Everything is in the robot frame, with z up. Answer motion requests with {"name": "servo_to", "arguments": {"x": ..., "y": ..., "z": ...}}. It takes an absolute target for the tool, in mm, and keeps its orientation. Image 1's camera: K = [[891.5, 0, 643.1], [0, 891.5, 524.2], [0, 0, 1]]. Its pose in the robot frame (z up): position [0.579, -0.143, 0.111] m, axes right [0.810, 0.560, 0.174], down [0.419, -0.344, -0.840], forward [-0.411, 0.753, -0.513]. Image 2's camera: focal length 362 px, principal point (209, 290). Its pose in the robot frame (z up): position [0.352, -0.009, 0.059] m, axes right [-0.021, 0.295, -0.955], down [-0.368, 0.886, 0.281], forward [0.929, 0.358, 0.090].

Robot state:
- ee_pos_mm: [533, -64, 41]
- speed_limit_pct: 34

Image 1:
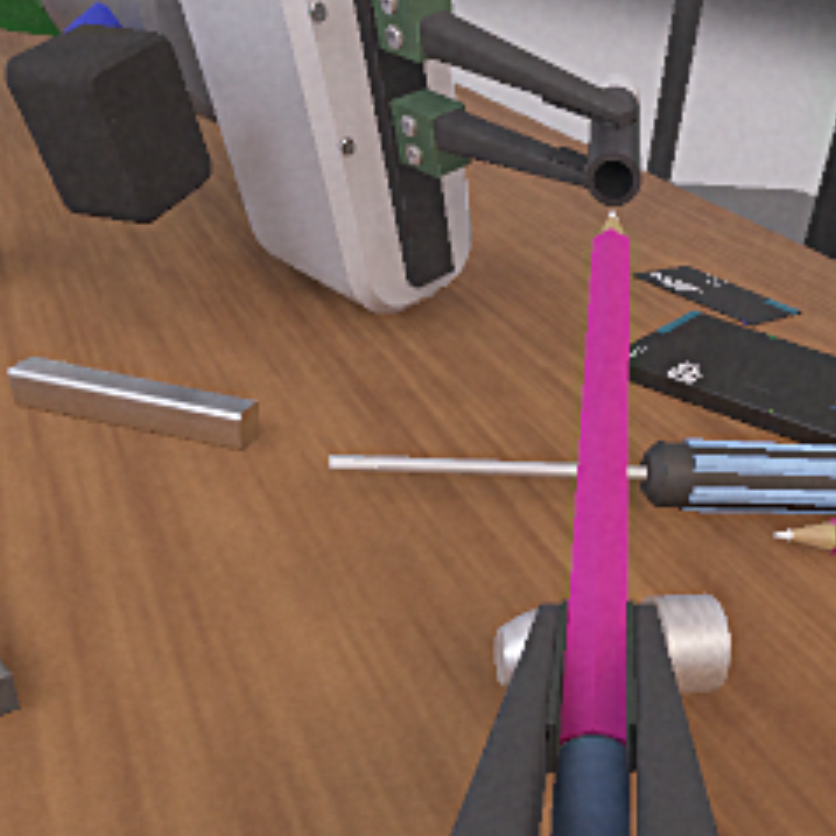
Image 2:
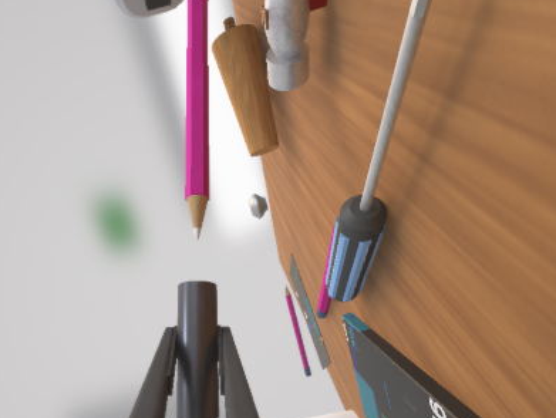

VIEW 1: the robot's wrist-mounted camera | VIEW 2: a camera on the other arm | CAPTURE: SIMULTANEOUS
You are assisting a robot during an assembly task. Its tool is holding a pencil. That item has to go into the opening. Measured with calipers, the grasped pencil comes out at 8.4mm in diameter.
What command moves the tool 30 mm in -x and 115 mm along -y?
{"name": "servo_to", "arguments": {"x": 503, "y": -179, "z": 41}}
